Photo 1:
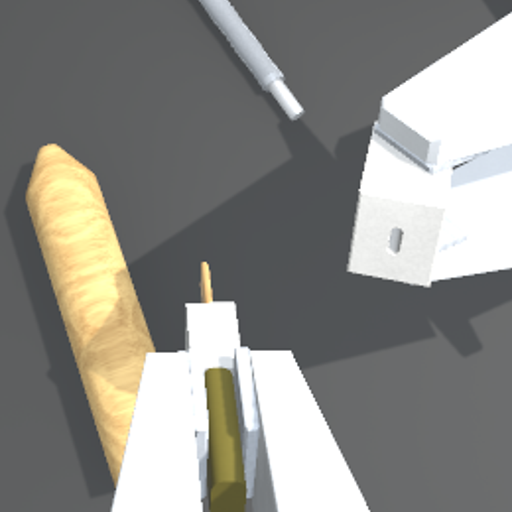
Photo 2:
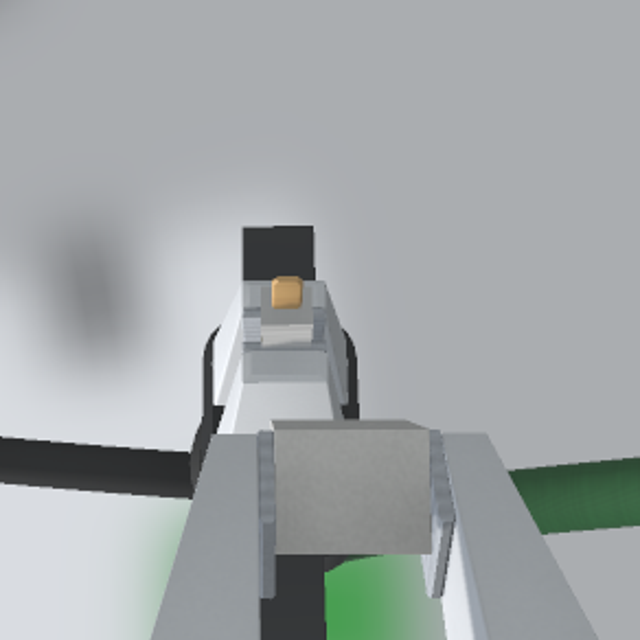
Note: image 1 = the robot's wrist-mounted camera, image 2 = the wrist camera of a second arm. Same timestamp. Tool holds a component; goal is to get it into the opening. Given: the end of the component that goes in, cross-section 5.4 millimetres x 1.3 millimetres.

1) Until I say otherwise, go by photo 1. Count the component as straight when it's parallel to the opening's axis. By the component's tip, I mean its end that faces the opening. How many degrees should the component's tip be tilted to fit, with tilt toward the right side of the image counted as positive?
18°
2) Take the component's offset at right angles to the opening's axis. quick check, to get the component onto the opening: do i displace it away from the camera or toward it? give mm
away from the camera, 3 mm
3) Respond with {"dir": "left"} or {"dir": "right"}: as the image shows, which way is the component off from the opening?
{"dir": "left"}
